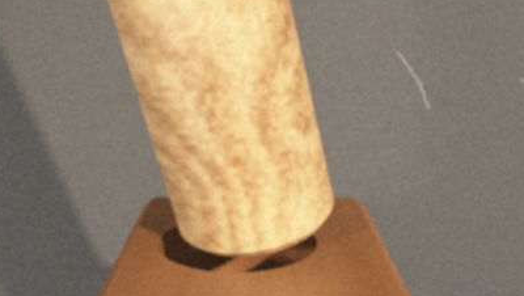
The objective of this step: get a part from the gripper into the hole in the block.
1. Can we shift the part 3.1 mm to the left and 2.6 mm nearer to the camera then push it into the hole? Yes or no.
No. Tilt the part's back end 14° to the right and 8° further from the camera, pivoting on its tip. Turn it 14° clockwise, as seen from its back end. Then make that move, and slide it straight in.
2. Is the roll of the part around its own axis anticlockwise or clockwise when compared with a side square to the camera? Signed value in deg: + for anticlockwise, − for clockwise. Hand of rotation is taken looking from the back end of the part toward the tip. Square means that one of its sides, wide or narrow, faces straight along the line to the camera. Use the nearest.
9
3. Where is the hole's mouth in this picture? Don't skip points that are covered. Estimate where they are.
x=237, y=241
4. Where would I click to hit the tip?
x=255, y=216
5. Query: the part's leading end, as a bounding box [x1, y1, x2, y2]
[188, 182, 327, 256]
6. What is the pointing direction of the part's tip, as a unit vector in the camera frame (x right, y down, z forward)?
[0.24, 0.86, 0.45]
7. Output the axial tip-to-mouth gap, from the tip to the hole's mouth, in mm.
3.5
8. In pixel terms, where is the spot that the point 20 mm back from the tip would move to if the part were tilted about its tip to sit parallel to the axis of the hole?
x=256, y=92
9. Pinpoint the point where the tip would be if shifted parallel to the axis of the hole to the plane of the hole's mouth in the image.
x=255, y=236
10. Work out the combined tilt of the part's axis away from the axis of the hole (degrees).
16
